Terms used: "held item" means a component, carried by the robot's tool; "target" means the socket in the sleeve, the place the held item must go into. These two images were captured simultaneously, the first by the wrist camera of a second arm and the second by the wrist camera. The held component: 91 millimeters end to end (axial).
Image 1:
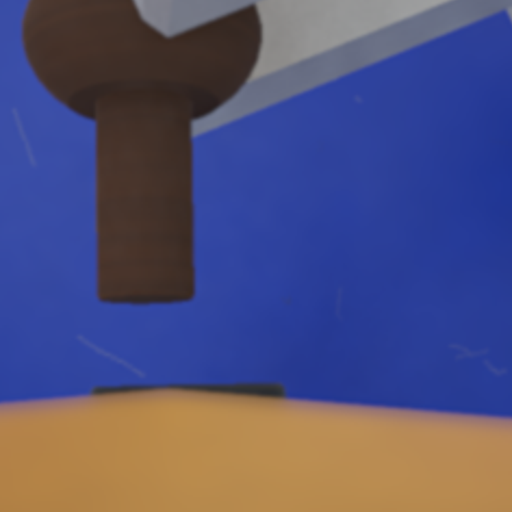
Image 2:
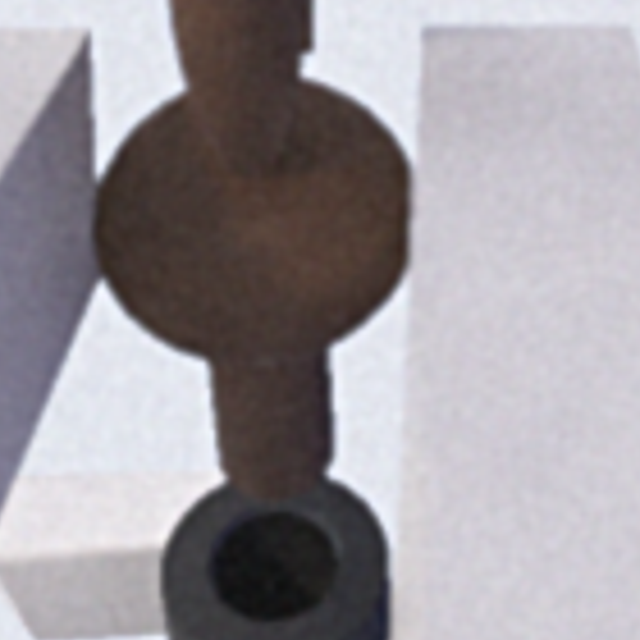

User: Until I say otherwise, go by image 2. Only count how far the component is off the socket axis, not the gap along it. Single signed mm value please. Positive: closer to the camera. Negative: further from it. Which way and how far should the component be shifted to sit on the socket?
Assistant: 3.5
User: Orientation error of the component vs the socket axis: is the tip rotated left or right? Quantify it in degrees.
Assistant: 0°
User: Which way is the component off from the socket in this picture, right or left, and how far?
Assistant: Right, 0.8 mm
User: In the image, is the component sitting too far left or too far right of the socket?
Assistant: Right
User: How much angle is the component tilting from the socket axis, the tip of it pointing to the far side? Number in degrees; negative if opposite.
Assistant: 0
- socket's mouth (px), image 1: (187, 385)
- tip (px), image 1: (146, 299)
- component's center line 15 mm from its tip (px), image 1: (144, 136)
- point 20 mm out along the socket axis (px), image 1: (184, 164)
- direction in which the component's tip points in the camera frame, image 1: [0.02, 0.99, -0.10]
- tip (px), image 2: (277, 452)
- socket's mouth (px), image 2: (275, 561)
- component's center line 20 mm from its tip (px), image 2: (261, 259)
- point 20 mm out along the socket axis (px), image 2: (258, 378)
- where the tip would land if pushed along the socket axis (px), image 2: (282, 519)
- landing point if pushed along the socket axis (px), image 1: (147, 385)
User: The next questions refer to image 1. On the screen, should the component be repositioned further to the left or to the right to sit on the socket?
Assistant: It should be repositioned further to the right.
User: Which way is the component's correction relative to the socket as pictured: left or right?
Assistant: Right
